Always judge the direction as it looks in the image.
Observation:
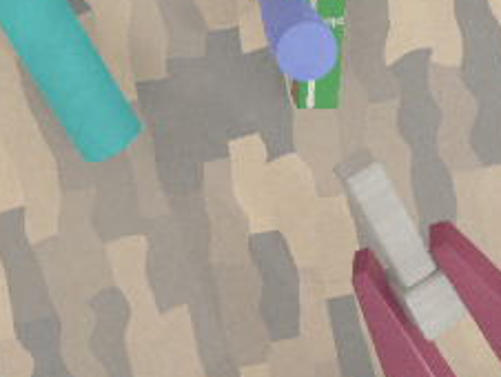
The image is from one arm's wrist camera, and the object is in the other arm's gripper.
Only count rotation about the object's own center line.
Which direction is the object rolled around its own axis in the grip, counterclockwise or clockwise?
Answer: Counterclockwise
